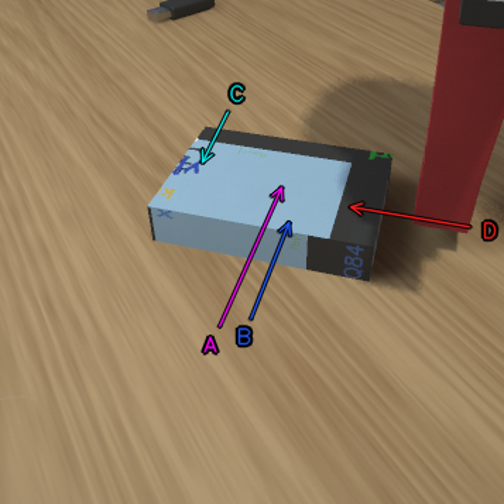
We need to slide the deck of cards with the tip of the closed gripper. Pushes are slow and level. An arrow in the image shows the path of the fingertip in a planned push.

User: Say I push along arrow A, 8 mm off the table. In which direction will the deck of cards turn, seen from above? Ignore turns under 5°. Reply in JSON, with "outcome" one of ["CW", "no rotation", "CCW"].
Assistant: {"outcome": "no rotation"}
